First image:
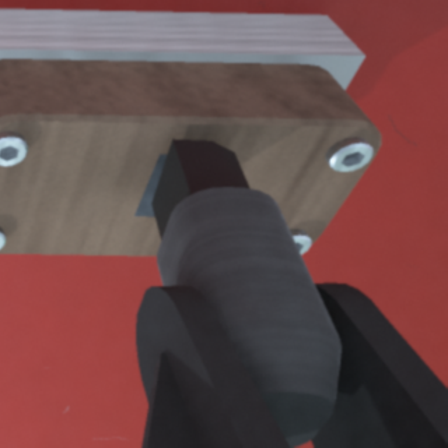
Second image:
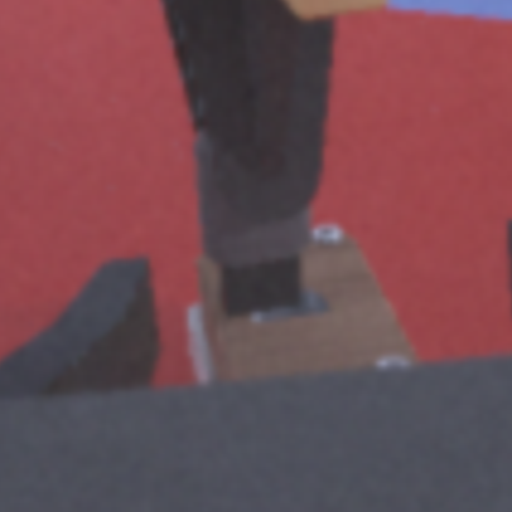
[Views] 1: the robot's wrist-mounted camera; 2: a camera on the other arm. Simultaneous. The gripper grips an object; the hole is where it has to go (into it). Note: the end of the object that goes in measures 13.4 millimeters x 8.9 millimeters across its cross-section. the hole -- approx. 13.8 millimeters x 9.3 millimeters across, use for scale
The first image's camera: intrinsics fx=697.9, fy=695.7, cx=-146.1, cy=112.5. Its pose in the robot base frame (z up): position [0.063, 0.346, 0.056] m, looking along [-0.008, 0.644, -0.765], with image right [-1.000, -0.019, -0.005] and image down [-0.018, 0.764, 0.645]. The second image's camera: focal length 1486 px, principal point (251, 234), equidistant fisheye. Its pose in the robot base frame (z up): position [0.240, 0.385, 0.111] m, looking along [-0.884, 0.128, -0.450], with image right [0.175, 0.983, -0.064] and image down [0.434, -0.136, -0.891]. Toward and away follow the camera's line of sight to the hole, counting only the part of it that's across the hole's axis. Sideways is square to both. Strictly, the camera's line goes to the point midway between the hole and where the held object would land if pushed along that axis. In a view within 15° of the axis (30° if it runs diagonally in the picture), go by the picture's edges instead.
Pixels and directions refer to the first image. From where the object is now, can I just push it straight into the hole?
Not yet. Swing the object's back end 5.6° right and 3.8° away from the camera, pivoting on its tip. Turn it 3.9° clockwise, as seen from its back end. Move the object 3 mm left and 4 mm away from the camera. Then push it straight in.
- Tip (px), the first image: (192, 173)
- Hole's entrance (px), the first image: (176, 187)
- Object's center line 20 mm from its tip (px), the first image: (231, 285)
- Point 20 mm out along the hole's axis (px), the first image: (228, 296)
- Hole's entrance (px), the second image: (288, 304)
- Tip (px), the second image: (258, 298)
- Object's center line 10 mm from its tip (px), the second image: (256, 251)
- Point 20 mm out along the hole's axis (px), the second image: (282, 203)
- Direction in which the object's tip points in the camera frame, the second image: [0.04, 0.83, 0.55]
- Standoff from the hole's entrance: 2 mm
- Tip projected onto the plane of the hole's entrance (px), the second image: (259, 309)
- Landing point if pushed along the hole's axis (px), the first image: (187, 162)

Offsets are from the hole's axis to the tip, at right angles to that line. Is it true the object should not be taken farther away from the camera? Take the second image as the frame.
No

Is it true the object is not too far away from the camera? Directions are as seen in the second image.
Yes
